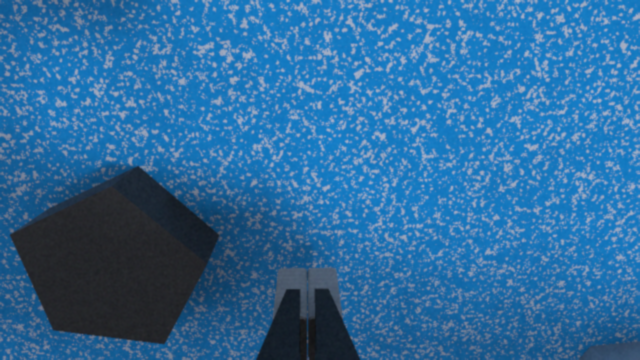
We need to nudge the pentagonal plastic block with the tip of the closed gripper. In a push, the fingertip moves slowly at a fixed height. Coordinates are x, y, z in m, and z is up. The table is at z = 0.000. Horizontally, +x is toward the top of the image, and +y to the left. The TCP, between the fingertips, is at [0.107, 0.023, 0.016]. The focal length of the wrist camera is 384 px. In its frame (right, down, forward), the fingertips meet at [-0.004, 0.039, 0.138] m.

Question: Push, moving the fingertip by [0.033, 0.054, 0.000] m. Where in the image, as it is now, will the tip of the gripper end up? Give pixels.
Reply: [141, 206]

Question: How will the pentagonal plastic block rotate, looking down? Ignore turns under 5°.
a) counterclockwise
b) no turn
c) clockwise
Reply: a

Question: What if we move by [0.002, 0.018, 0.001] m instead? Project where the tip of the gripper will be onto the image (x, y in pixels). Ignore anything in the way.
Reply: [255, 286]

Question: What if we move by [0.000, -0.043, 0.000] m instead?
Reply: [426, 285]
